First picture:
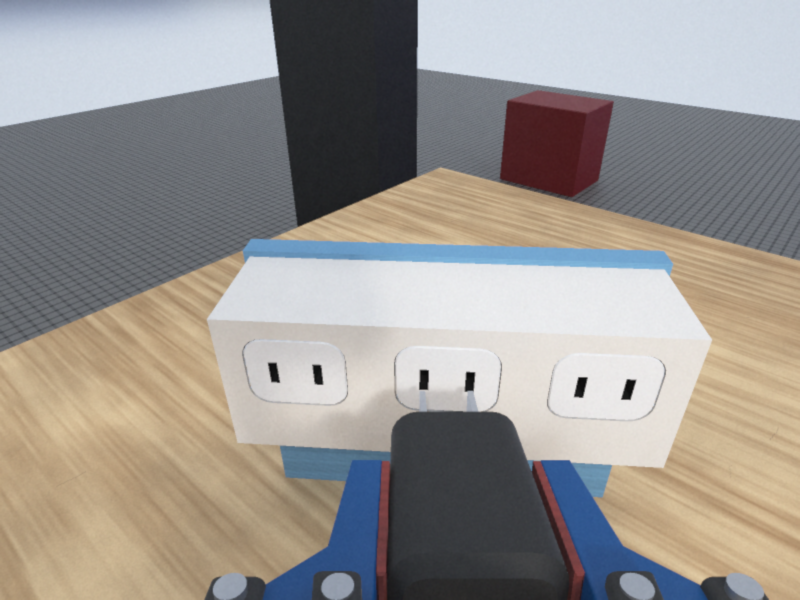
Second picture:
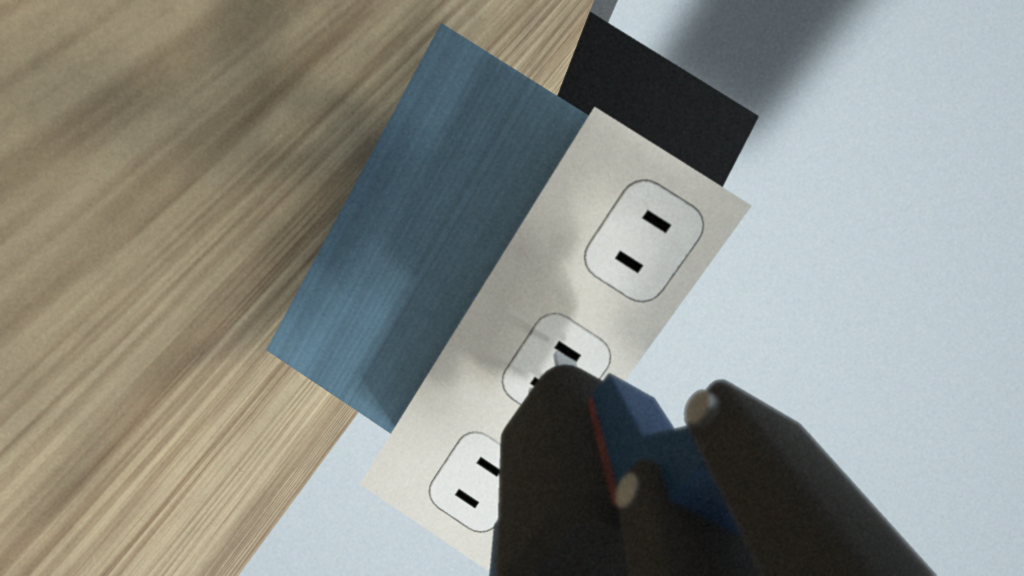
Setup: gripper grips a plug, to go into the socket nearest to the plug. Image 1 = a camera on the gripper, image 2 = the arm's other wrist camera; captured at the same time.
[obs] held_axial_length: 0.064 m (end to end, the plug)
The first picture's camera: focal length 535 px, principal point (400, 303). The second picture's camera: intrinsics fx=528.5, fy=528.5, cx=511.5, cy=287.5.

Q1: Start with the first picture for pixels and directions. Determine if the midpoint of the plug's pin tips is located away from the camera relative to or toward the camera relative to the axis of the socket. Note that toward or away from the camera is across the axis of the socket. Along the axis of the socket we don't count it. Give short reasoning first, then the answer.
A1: The first picture: tip at (445, 400), socket at (446, 381)
The second picture: tip at (551, 375), socket at (555, 369)
Let g be the gap along the axis, d the offset away from the first picture's camera, and s the offset to the right in the first picture
s ≈ -0.2 mm
In the first picture it looks 5.2 mm out along the axis: 0.66 g + 0.76 d = 5.2
In the second picture it looks -0.6 mm across the axis (right is positive): -0.94 d - 0.33 s = -0.6
Solving: g = 7.1 mm, d = 0.7 mm
Answer: away
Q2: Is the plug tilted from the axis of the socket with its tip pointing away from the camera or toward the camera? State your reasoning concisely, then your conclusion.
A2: If it were straight, the plug would be seen about 43° from end-on
It's seen about 31° from end-on
Its back end leans 43 - 31 = 12° toward the camera, so its tip points away from the camera
Answer: away
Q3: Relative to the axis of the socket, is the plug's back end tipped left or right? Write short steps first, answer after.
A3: Tip at (445, 400)
50 mm back along its center line: (468, 543)
If it were straight, that would be at (442, 583)
The difference has a component of 24.3 px right
At about 5.47 px/mm, that's 24.3 / 5.47 = 4.4 mm
Its back end leans asin(4.4 / 50) = 5° that way, so its tip points left
Answer: right
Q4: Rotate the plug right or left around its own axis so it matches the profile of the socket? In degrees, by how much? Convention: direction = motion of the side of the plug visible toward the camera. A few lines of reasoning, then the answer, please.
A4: Across its tip, its midline runs from (419, 400) to (472, 400)
Matched to the socket, that would run from (419, 400) to (472, 400)
So it's rolled about 0°
Answer: 0°
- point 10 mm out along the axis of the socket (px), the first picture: (446, 406)
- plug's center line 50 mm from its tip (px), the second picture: (571, 513)
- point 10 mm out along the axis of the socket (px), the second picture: (552, 381)
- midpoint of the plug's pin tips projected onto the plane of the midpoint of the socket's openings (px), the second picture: (553, 367)
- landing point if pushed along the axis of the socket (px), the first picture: (446, 383)
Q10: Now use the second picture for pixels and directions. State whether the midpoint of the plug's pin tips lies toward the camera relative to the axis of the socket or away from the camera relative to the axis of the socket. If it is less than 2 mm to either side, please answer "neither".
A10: neither
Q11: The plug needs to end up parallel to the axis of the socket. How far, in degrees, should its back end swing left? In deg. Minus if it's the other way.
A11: 10
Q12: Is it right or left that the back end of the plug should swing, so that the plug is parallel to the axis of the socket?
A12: left
